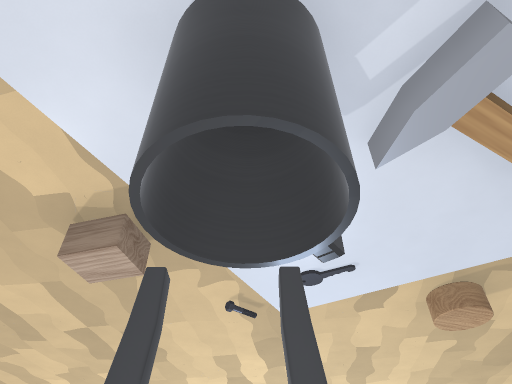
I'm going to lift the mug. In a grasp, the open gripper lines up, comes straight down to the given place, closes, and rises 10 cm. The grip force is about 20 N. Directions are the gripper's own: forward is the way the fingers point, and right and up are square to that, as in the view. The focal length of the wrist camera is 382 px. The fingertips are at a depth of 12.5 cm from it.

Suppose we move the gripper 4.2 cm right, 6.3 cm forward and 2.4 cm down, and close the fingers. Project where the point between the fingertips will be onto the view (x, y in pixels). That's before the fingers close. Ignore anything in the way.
(319, 185)

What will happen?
A finger hits the mug on the way in.
